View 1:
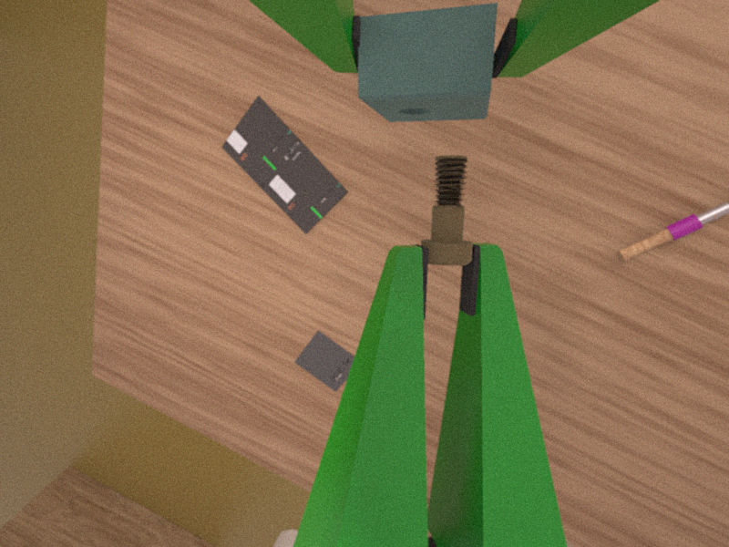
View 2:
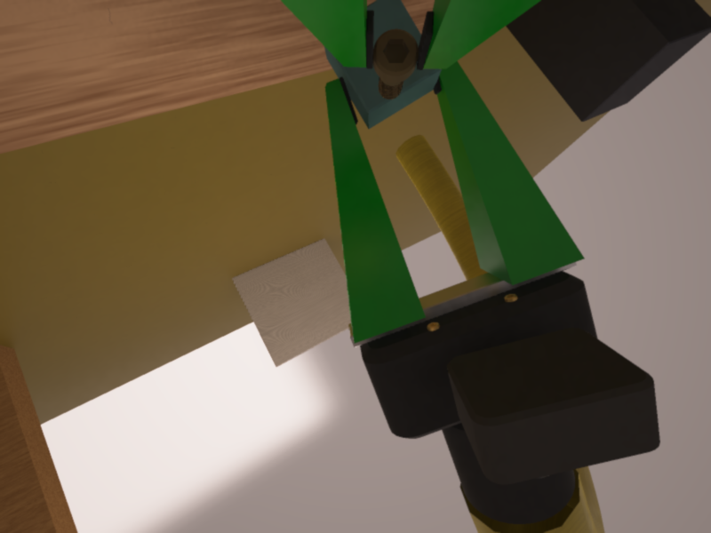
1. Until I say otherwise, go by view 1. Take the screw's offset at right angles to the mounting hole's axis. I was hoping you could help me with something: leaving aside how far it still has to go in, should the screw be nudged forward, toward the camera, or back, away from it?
back
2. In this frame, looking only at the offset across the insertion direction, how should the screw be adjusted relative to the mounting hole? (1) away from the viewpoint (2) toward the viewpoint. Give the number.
1
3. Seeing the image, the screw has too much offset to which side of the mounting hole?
The right
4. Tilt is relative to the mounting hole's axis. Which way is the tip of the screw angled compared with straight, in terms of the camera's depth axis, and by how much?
Away from the camera, 2°
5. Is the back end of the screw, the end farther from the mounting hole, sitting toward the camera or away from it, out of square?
Toward the camera
